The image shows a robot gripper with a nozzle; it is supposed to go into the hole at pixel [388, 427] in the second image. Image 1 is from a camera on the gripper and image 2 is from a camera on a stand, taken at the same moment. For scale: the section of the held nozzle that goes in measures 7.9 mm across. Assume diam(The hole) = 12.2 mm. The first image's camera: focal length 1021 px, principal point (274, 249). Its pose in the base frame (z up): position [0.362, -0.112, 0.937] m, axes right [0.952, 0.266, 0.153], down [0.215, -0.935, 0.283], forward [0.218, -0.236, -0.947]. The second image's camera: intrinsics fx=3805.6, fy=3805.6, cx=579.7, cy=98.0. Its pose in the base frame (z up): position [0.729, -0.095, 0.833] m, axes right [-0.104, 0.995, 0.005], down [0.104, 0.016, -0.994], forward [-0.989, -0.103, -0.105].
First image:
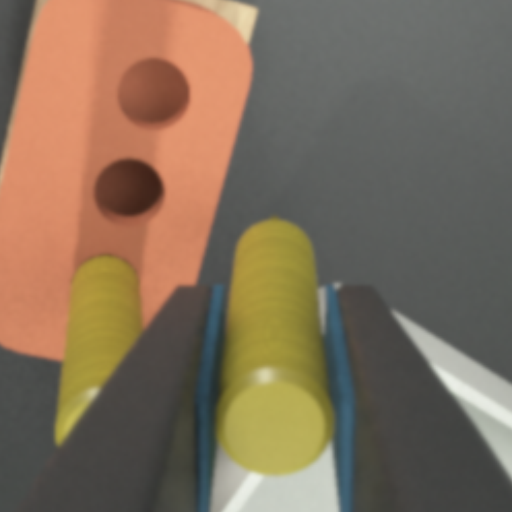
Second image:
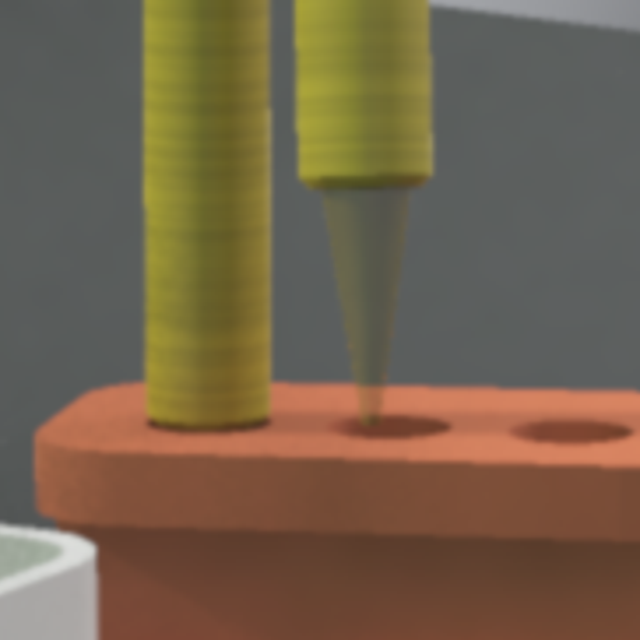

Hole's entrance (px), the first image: (129, 192)
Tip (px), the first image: (274, 219)
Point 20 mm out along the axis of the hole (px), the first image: (131, 222)
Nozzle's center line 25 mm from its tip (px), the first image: (274, 263)
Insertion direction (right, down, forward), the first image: [-0.15, -0.28, 0.95]
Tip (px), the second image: (371, 424)
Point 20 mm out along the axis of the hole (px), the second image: (388, 219)
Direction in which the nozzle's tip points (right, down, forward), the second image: [0.02, 1.00, -0.05]
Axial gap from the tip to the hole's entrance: 5.0 mm
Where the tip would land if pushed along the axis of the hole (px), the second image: (371, 480)
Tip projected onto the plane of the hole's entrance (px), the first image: (270, 212)
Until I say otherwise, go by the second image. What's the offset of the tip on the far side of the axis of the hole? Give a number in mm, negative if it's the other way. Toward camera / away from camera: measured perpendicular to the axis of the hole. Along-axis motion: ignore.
-24.9
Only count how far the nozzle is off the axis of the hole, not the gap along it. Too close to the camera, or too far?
Too close.
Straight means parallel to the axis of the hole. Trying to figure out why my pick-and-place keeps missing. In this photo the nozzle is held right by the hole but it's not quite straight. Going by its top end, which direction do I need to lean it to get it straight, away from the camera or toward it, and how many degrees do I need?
Toward the camera, 8.7°
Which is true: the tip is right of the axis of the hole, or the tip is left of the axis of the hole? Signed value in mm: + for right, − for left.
-1.6
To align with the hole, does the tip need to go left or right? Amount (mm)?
1.6 mm right
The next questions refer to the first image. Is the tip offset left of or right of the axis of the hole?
Right
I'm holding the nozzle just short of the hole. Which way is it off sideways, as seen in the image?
Right.
